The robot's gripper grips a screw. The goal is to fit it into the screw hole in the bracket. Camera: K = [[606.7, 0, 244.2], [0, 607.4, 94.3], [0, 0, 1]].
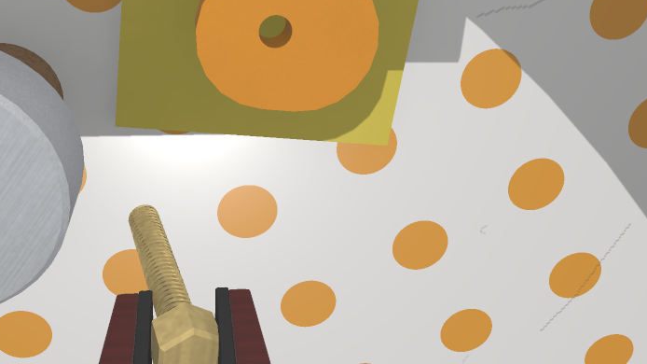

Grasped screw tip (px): (143, 216)
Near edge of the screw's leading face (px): (141, 204)
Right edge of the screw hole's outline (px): (292, 30)
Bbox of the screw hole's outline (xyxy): [258, 15, 292, 48]
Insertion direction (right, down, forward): [-0.10, -0.34, 0.93]
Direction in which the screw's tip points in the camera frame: [-0.33, -0.38, 0.86]
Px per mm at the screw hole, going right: 5.4
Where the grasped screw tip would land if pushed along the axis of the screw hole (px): (143, 209)
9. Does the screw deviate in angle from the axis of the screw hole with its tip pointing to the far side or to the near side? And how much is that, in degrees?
Near side, 5 degrees
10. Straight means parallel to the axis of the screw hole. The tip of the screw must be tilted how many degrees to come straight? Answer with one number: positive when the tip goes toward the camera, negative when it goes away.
-5°
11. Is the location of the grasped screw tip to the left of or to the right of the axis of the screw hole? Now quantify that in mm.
Left, 28.6 mm
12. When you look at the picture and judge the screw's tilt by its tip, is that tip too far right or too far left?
The tip is too far left.
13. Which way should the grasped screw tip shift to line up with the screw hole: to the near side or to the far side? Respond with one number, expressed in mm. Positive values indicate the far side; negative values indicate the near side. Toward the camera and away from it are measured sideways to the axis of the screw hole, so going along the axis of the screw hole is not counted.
-33.9
